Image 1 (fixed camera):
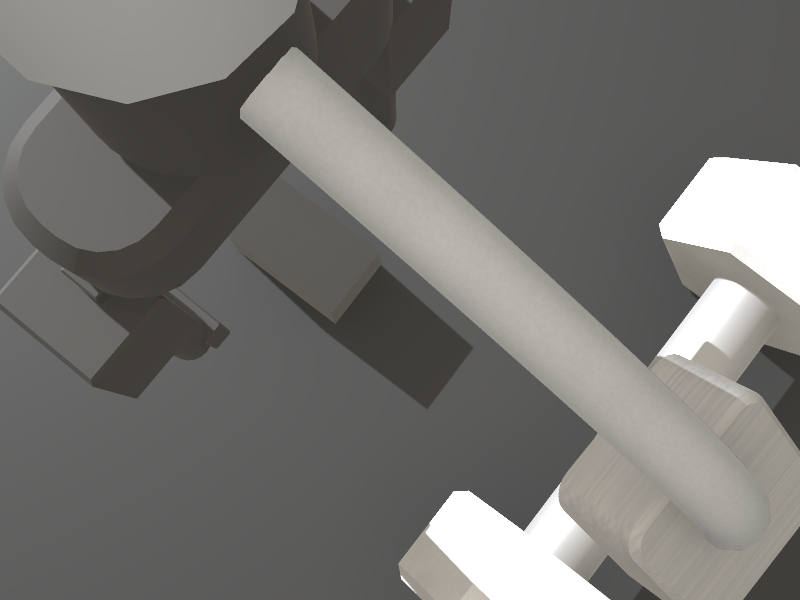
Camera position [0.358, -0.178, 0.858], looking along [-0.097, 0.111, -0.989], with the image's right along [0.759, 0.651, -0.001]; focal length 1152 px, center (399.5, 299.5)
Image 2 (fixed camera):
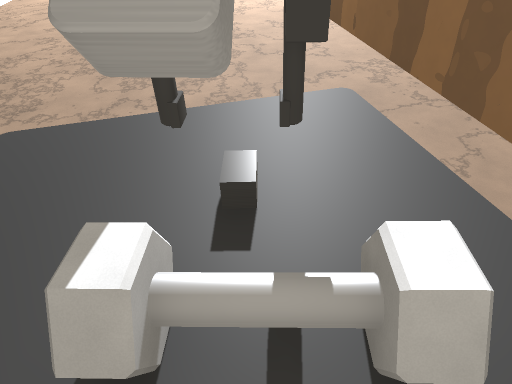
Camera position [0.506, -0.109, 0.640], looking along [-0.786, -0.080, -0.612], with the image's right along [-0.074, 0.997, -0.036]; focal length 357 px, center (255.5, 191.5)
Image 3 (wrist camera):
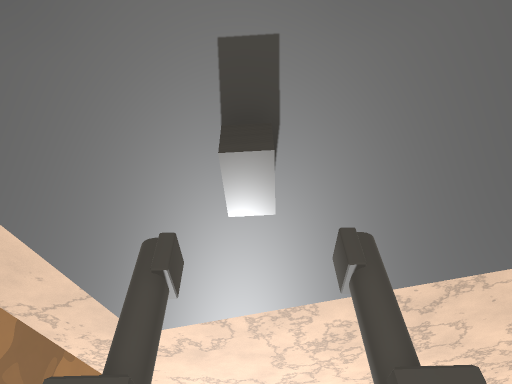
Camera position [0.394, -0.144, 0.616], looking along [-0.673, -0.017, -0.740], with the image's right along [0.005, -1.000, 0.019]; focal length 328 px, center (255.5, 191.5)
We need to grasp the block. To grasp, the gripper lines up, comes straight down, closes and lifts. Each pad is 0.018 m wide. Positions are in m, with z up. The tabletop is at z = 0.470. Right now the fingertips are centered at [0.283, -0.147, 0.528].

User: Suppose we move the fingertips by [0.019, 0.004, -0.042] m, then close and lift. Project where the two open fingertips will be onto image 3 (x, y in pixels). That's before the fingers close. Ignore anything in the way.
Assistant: [180, 153] and [317, 149]

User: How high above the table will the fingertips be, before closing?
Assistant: 0.016 m

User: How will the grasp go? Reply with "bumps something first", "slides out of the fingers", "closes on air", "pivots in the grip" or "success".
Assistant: success
